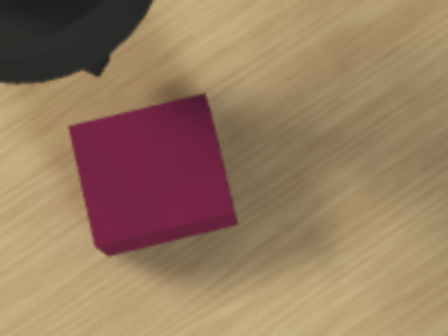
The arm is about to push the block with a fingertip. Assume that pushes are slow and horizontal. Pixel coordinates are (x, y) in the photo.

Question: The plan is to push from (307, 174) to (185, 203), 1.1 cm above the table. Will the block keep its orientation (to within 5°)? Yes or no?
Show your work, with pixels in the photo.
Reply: In the photo, it goes mostly left.
The center of mass is at (155, 176).
The push's line passes below the center of mass.
Pushing left, below the center of mass, turns it clockwise.
Answer: No
